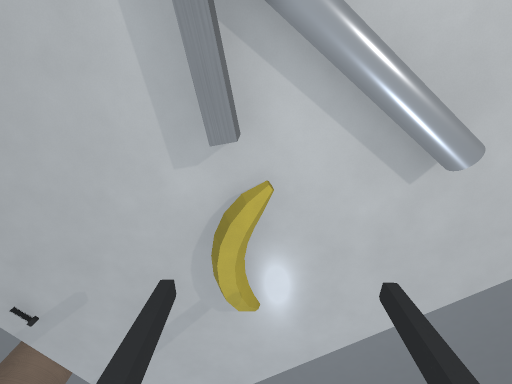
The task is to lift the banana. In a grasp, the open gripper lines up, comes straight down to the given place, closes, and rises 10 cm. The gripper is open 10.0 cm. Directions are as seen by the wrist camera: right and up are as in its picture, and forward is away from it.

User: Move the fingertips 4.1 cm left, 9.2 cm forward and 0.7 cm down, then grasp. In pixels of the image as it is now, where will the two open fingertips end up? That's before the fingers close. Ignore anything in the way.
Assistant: (164, 252) and (277, 254)

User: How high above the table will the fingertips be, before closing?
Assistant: 0.8 cm

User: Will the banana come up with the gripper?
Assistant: Yes

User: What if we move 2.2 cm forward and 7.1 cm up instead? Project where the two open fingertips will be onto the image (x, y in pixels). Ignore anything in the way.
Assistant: (188, 150) and (360, 151)

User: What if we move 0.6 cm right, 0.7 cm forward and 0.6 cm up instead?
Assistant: (192, 269) and (386, 272)

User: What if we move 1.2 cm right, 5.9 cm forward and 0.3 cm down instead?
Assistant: (219, 259) and (354, 260)

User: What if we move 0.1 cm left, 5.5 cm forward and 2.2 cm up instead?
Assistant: (199, 225) and (338, 226)
